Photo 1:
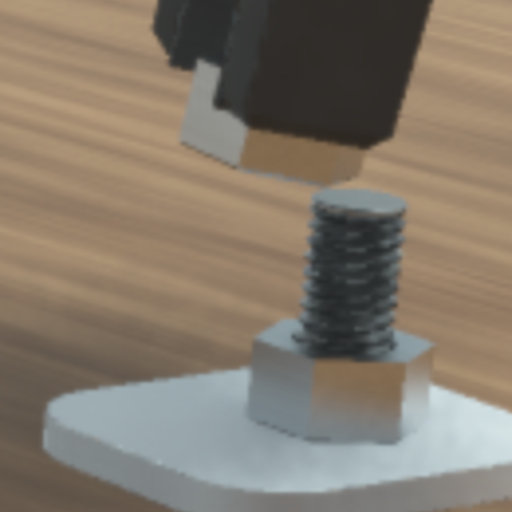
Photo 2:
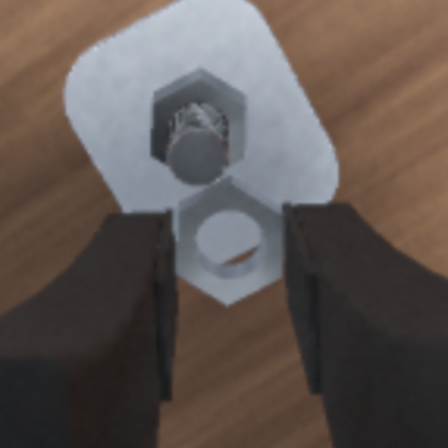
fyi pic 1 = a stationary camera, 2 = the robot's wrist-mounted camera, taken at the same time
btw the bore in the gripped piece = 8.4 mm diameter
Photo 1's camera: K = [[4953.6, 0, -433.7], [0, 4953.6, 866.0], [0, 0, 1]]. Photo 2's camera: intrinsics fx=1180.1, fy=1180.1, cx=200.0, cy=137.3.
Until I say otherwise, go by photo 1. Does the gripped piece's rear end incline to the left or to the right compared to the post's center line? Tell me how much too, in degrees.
9° right
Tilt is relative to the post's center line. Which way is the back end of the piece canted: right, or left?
It's canted right.
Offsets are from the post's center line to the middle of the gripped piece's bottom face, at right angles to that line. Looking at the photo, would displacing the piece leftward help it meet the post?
No
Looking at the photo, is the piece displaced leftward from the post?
Yes
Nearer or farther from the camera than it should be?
nearer
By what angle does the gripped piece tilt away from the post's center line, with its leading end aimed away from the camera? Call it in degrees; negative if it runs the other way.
-2
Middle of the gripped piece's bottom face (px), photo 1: (268, 161)
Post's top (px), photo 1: (359, 198)
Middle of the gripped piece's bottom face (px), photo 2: (228, 232)
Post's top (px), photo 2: (197, 158)
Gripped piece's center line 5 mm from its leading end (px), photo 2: (229, 241)
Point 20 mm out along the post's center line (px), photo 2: (196, 215)
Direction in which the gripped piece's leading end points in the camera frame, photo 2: [0.00, -0.14, 0.99]
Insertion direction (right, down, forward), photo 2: [0.01, -0.30, 0.96]
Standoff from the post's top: 3.6 mm
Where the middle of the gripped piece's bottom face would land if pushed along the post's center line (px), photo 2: (228, 222)
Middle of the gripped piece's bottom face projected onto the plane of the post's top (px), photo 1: (263, 207)
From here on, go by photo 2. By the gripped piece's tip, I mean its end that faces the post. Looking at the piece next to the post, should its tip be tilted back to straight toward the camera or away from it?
Its tip should be tilted back toward the camera.
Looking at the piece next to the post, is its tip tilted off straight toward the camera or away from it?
Its tip is tilted off away from the camera.
